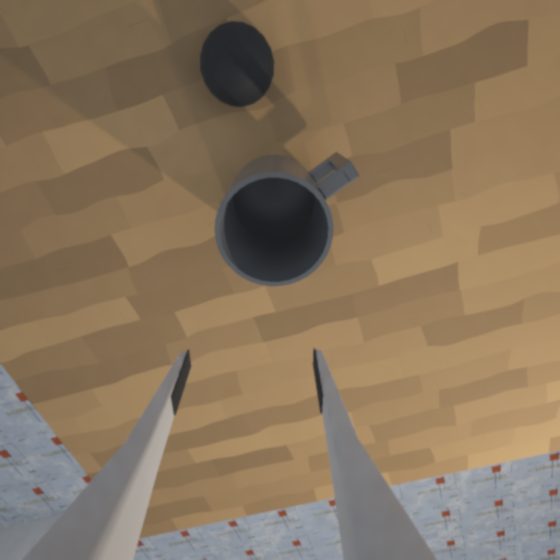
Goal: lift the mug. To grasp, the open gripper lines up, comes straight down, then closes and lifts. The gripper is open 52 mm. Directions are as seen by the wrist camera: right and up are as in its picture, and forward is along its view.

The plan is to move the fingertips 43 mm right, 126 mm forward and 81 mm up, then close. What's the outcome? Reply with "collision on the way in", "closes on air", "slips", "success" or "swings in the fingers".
success

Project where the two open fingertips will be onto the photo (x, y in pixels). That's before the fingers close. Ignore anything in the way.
[287, 218] and [354, 217]

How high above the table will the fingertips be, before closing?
59 mm
